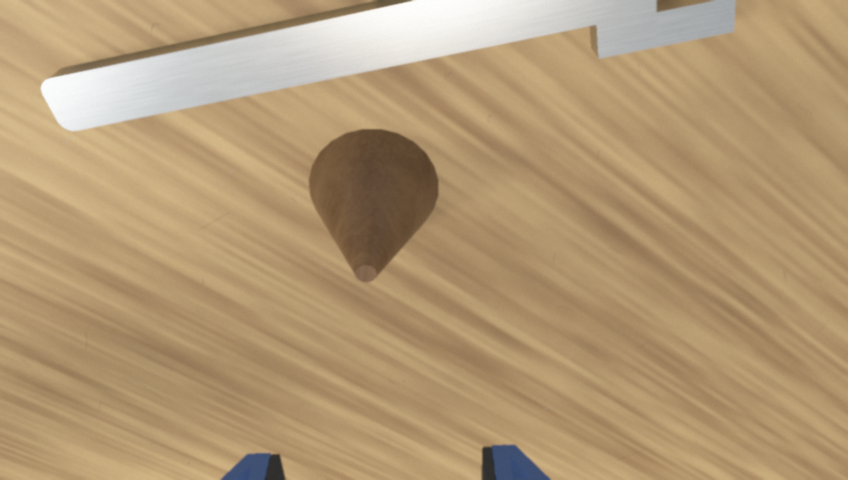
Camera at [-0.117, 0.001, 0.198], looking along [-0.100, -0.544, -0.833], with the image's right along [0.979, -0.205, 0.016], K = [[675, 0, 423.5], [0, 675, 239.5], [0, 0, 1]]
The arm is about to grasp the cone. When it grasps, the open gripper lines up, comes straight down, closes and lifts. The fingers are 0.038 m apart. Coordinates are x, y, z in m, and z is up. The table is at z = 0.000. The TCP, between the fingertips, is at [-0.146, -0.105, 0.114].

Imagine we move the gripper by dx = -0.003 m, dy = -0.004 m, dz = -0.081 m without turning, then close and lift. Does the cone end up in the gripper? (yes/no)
yes

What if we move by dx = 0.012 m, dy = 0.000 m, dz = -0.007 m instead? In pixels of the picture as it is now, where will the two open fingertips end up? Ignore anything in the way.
[347, 437] and [537, 430]

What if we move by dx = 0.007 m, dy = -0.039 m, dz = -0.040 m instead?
[376, 436] and [515, 431]

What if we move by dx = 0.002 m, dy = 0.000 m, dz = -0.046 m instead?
[319, 319] and [471, 314]

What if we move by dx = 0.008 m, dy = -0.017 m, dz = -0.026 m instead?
[358, 421] and [518, 416]

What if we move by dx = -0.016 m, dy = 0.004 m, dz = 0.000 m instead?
[197, 474] and [393, 467]
